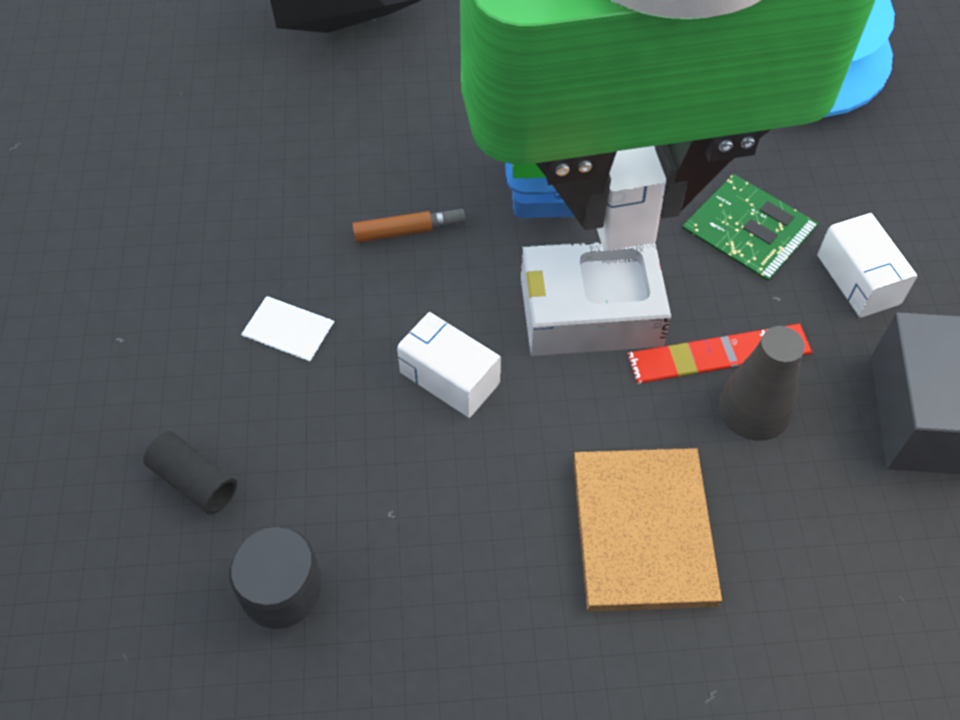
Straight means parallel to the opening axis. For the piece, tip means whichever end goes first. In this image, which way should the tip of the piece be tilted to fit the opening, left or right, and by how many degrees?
Left, 2 degrees

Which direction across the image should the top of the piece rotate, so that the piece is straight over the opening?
Right

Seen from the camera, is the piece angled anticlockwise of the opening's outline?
Yes

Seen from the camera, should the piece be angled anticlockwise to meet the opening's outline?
No

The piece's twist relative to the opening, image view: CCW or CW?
CCW

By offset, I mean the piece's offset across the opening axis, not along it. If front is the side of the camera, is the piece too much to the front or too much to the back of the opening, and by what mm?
Too much to the back, 8.7 mm.

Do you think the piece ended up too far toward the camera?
No
